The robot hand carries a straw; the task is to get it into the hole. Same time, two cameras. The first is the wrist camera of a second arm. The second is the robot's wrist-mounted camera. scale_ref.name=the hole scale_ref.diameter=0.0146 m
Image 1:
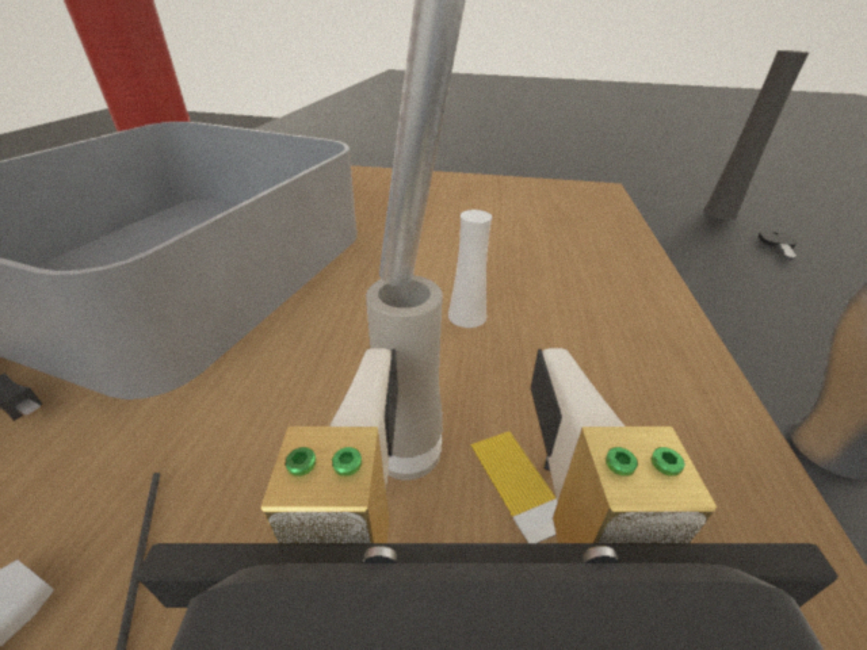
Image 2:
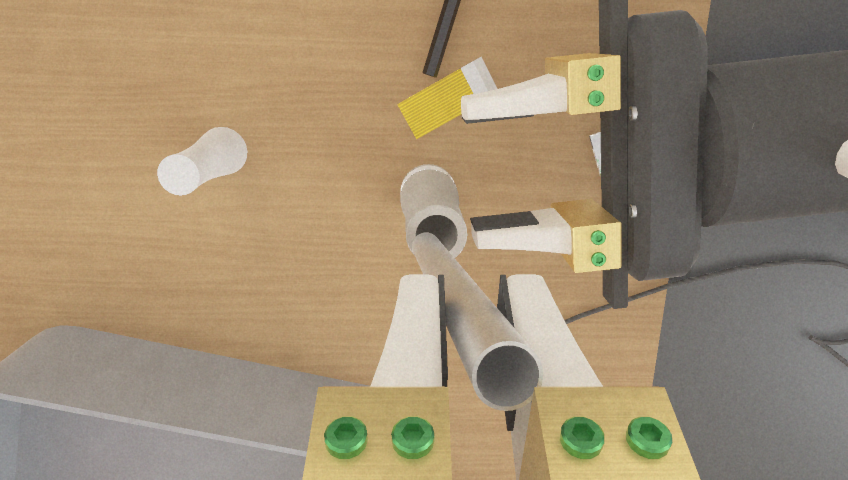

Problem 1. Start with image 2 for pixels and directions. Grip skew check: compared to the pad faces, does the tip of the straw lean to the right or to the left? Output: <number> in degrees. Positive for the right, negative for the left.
-5
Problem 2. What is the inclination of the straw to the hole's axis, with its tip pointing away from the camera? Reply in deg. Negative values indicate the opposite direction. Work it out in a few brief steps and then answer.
Tip at (425, 246)
50 mm back along its center line: (441, 271)
If it were straight, that would be at (433, 302)
The difference has a component of 28.5 px nearer to the camera
At about 3.56 px/mm, that's 28.5 / 3.56 = 8.0 mm
Its tail end leans asin(8.0 / 50) = 9° that way, so its tip points further from the camera
So: 9
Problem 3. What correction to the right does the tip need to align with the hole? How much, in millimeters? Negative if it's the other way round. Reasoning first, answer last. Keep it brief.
Tip at (425, 246), hole at (436, 235)
Gap along the axis ≈ 3.1 mm
Pushed straight in, it lands at (425, 243)
Its miss has a component of 12.3 px to the left
Scale that way ≈ 2.89 px/mm
Offset = 12.3 / 2.89 = 4.3 mm
So: 4.3
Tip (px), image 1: (396, 275)
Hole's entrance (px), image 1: (404, 293)
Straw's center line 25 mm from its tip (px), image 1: (409, 192)
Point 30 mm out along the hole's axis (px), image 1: (402, 186)
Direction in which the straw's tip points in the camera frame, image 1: [-0.19, 0.74, 0.64]
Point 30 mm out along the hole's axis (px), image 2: (442, 263)
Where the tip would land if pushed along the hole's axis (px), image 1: (396, 285)
